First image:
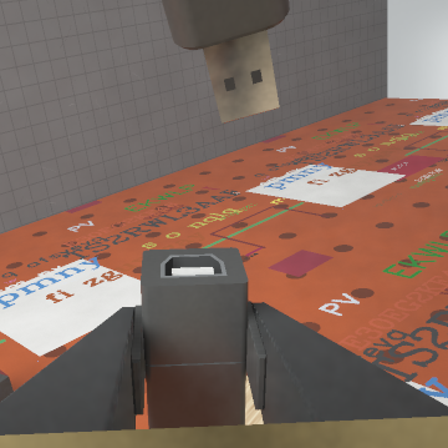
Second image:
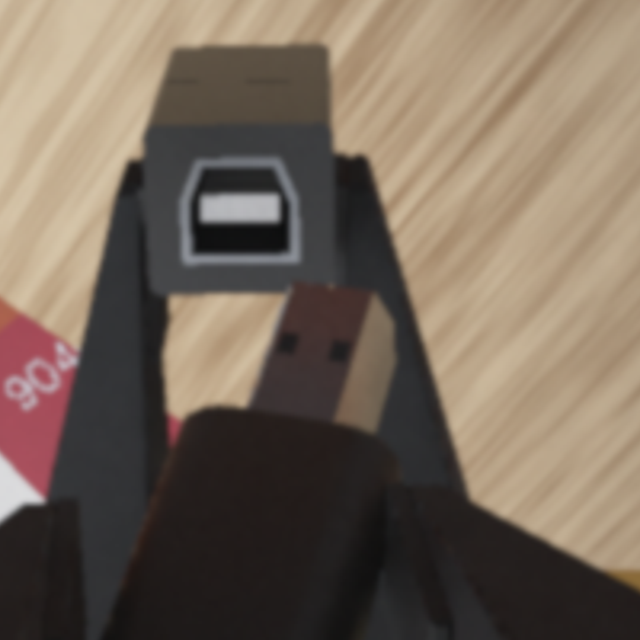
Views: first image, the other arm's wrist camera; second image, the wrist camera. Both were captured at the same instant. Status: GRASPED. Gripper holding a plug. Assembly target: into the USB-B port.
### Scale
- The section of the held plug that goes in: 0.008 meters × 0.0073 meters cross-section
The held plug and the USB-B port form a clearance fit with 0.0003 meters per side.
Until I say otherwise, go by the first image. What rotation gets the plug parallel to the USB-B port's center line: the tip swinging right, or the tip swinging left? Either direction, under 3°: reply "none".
left

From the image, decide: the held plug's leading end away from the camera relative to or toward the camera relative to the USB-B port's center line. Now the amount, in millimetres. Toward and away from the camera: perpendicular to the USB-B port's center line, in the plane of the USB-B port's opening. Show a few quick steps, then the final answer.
The first image: tip at [246, 101], USB-B port at [192, 265]
The second image: tip at [337, 318], USB-B port at [239, 211]
Let g be the gap along the axis, d the offset away from the first image's camera, and s the offset to the right in the first image
s ≈ 7.8 mm
In the first image it looks 22.6 mm out along the axis: 0.93 g + 0.37 d - 0.02 s = 22.6
In the second image it looks 6.4 mm out along the axis: 0.34 g - 0.94 d - 0.07 s = 6.4
Solving: g = 24.0 mm, d = 1.3 mm
So: away, 1.3 mm

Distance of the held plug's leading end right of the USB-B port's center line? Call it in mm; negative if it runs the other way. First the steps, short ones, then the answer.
Tip at [246, 101], USB-B port at [192, 265]
Gap along the axis ≈ 24.0 mm
Pushed straight in, it lands at [243, 262]
Its miss has a component of 50.7 px right
Scale that way ≈ 6.47 px/mm
Offset = 50.7 / 6.47 = 7.8 mm
So: 7.8

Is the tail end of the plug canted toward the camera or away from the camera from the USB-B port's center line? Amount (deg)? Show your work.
If it were straight, the plug would be seen about 83° from end-on
It's seen about 55° from end-on
Its tail end leans 83 - 55 = 28° toward the camera, so its tip points away from the camera
So: toward, 28°
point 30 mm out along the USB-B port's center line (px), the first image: [188, 56]
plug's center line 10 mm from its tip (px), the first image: [232, 35]
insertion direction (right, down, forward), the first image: [0.01, 0.91, 0.42]
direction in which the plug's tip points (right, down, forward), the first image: [0.24, 0.59, 0.77]
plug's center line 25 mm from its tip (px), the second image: [238, 627]
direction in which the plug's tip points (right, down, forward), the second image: [0.28, -0.78, 0.56]
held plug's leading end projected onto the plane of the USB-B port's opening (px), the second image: [334, 203]

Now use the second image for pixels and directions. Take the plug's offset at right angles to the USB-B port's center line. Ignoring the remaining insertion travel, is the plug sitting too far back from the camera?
No.

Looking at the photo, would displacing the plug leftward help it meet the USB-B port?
Yes

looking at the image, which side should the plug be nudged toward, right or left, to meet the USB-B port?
left
